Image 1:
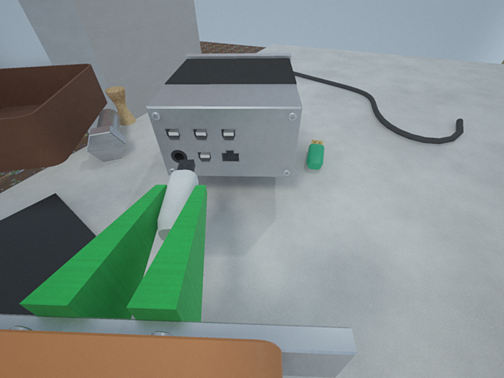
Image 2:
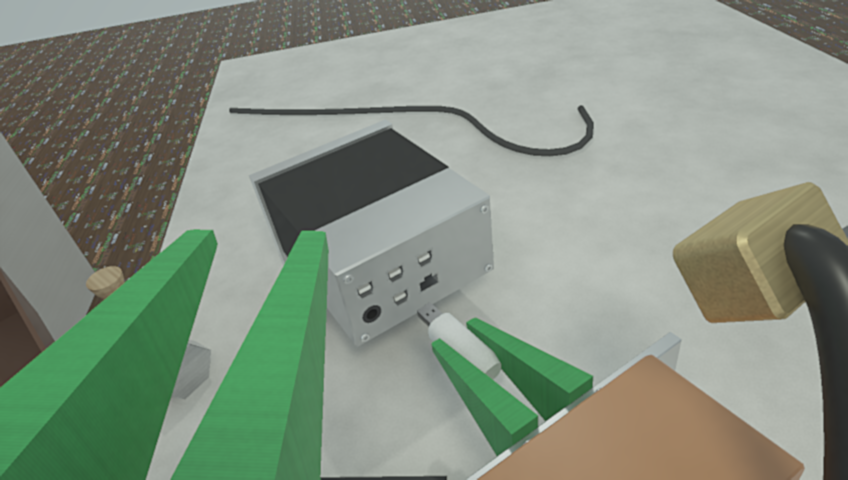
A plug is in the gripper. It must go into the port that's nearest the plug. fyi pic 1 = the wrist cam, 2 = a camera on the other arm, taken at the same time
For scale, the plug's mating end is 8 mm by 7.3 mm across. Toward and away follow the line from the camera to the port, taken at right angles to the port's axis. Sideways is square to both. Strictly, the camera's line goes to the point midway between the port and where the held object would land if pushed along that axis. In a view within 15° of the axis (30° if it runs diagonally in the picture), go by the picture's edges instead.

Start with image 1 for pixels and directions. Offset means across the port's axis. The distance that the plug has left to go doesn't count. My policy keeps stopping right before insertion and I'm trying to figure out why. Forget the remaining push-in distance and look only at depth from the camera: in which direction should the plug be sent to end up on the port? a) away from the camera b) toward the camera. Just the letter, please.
b

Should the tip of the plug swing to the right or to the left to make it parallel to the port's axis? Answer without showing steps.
Right

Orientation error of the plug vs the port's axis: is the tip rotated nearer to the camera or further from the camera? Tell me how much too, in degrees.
Nearer, 1°

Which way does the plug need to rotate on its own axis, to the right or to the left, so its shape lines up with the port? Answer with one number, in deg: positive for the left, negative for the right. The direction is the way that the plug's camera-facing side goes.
0

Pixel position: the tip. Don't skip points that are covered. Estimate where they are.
[188, 164]

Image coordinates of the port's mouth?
[200, 134]

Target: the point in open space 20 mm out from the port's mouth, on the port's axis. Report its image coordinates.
[194, 151]

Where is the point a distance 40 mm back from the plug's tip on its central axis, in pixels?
[175, 220]

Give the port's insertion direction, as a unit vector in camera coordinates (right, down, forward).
[0.04, -0.67, 0.74]

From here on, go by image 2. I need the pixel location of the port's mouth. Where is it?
[396, 274]

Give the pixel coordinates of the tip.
[423, 310]

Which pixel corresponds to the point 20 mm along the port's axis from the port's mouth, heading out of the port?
[416, 295]

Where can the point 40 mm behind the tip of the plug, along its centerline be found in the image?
[479, 362]

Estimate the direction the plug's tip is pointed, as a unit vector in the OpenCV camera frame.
[-0.61, -0.49, 0.62]

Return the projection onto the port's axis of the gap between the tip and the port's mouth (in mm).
28.7 mm

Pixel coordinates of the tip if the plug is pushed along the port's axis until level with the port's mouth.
[393, 279]

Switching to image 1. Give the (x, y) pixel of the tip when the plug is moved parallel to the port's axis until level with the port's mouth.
[198, 138]
